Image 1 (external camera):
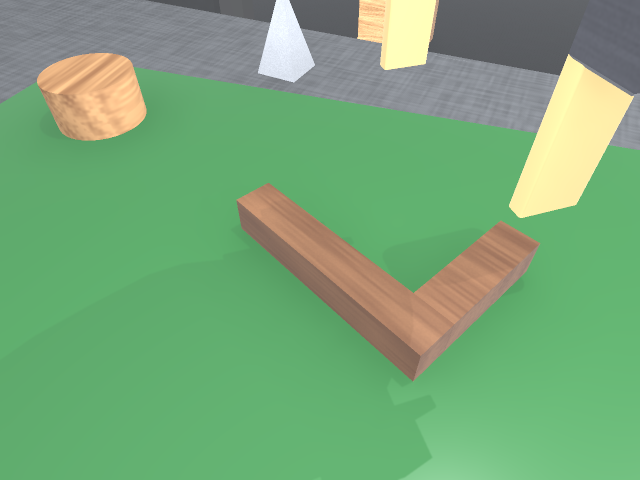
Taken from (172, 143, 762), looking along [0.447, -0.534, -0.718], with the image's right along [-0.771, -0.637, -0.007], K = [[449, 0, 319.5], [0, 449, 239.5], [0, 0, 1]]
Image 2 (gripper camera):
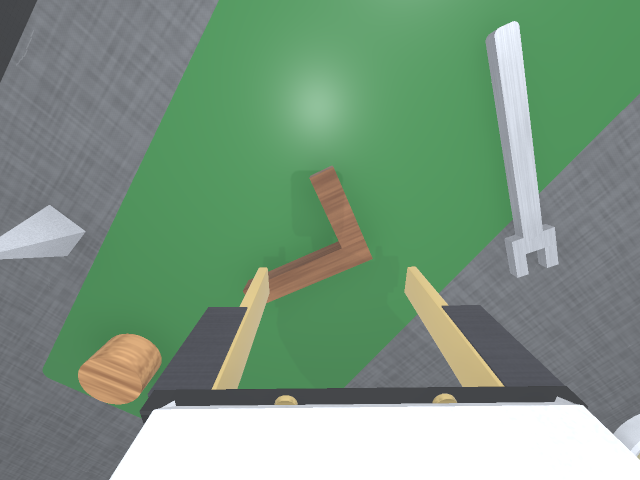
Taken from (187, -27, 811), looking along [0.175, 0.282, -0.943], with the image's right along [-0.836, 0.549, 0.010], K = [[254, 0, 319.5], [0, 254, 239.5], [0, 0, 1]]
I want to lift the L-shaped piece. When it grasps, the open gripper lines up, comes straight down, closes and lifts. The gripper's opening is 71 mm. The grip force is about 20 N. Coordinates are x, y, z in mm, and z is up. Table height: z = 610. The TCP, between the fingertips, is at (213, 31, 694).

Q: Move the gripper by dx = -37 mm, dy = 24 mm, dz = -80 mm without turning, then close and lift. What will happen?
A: A finger hits the L-shaped piece on the way in.
